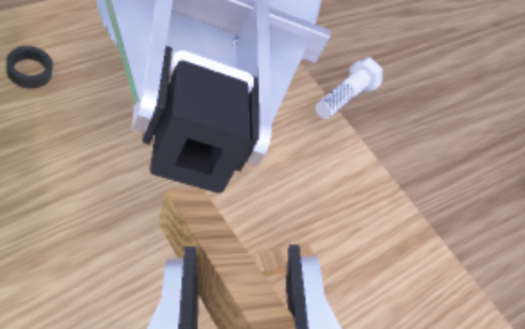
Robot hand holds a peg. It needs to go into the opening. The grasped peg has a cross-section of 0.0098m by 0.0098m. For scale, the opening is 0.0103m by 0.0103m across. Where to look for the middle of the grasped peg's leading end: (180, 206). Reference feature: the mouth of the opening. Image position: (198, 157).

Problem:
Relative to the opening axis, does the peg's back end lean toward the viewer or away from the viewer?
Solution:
Toward
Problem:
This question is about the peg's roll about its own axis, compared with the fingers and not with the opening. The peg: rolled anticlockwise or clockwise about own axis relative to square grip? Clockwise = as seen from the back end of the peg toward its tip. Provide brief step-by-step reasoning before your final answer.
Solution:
Across its tip, its midline runs from (162, 206) to (198, 205)
Square in the fingers, that would run from (161, 211) to (199, 201)
So it's rolled about 17° clockwise
=> Clockwise
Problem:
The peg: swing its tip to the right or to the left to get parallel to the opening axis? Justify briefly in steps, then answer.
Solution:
Tip at (180, 206)
30 mm back along its center line: (229, 283)
If it were straight, that would be at (172, 307)
The difference has a component of 54.7 px to the right
At about 4.73 px/mm, that's 54.7 / 4.73 = 11.6 mm
Its back end leans asin(11.6 / 30) = 23° that way, so its tip points to the left
=> Right
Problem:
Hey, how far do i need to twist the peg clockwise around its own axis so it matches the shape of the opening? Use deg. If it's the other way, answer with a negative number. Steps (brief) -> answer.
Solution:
Across its tip, its midline runs from (162, 206) to (198, 205)
Matched to the opening, that would run from (162, 205) to (198, 207)
So it's rolled about 5° anticlockwise
=> +5
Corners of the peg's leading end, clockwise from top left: (166, 189), (203, 189), (194, 222), (158, 223)
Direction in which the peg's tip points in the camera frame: [-0.40, -0.53, 0.75]
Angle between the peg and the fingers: 26 degrees
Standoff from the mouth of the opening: 18.2 mm
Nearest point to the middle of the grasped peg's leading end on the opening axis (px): (196, 206)
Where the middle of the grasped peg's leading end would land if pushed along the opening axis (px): (184, 157)
